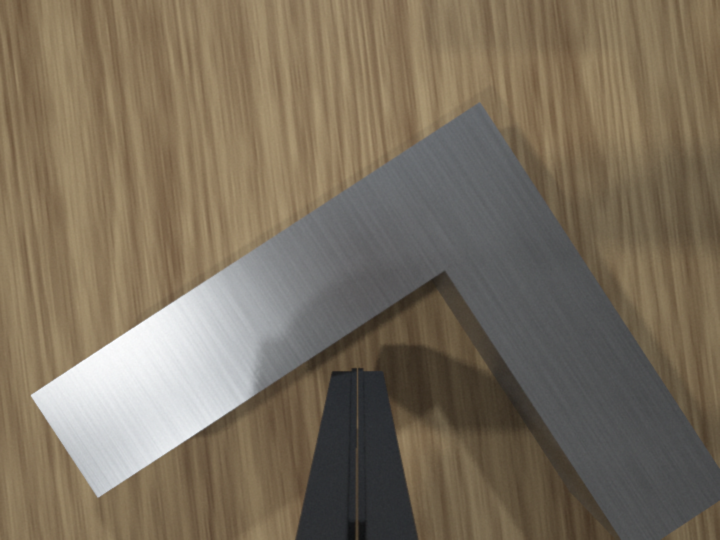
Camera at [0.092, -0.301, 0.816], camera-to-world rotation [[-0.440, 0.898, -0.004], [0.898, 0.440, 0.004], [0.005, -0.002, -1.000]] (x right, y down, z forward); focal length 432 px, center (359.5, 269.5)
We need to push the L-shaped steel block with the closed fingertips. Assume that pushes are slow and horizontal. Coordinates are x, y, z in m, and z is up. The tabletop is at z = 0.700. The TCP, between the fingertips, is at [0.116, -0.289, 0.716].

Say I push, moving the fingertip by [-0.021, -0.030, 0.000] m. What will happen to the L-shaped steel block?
It slides, and turns clockwise by about 20° (seen from above).

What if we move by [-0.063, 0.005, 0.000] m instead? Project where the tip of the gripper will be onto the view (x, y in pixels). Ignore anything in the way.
[498, 151]

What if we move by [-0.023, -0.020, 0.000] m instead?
[325, 259]

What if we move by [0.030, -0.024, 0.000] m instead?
[206, 455]
